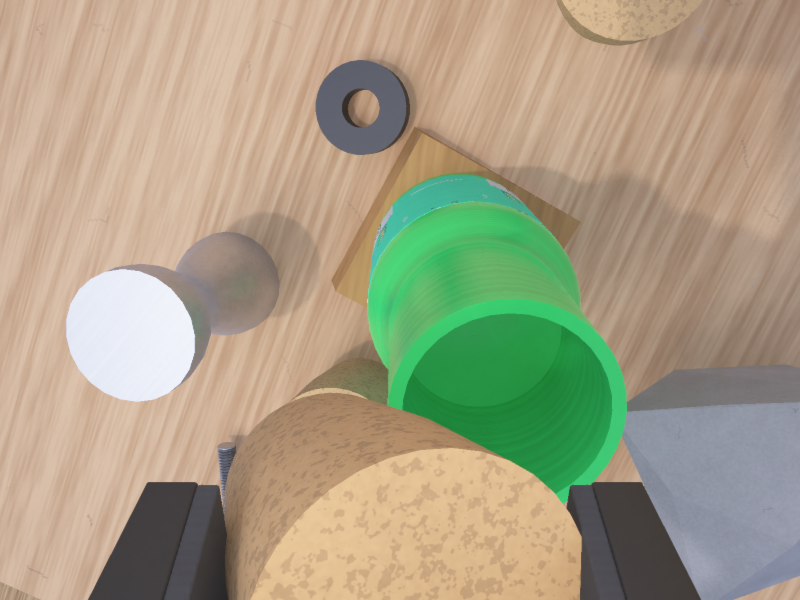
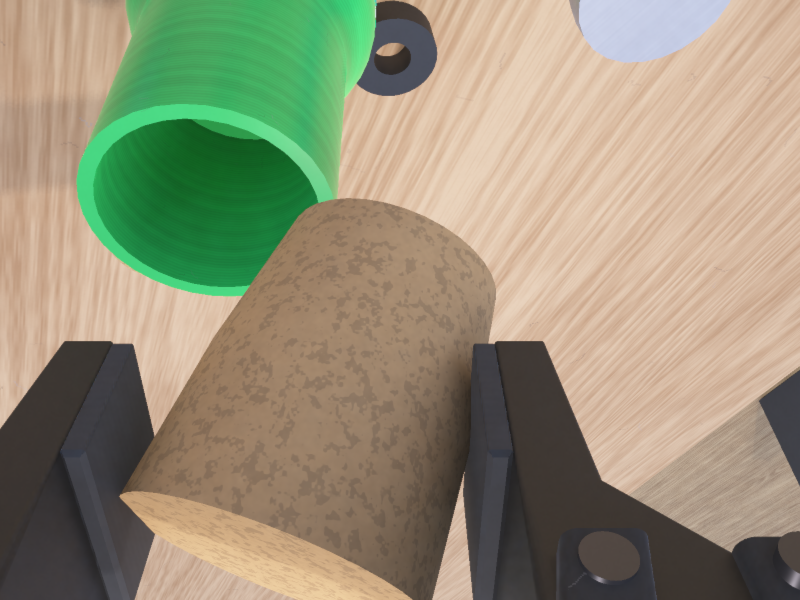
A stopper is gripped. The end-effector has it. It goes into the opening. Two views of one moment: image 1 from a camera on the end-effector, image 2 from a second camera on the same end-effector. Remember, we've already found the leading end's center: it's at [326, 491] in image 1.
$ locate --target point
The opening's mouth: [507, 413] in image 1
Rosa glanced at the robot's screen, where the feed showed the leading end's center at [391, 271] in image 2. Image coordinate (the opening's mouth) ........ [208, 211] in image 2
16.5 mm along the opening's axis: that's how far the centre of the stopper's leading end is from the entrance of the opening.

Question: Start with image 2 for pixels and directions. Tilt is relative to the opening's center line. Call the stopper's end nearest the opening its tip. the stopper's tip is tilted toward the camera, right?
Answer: yes
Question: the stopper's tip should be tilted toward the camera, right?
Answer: no
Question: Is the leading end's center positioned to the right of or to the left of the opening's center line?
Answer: right
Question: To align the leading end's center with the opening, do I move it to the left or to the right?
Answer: left
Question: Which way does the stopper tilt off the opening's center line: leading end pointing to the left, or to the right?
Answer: right
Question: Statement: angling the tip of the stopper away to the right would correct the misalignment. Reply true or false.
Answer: false
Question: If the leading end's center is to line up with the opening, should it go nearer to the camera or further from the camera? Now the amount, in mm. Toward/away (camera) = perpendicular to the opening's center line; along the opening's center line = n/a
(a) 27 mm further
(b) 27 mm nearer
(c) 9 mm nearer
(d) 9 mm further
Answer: d
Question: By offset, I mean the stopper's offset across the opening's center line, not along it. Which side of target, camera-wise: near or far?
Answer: Near.
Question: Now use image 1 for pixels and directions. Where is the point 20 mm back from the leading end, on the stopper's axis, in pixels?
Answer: [367, 547]
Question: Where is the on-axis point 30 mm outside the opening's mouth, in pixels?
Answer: [540, 515]
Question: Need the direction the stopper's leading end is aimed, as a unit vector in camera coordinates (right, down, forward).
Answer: [-0.32, -0.11, 0.94]
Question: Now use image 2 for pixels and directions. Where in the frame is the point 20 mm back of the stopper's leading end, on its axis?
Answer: [337, 402]
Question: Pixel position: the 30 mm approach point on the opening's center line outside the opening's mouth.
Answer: [172, 373]
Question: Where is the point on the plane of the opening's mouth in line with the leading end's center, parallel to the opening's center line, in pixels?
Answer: [392, 189]
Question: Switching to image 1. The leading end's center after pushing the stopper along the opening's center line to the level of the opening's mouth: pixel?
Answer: [334, 438]
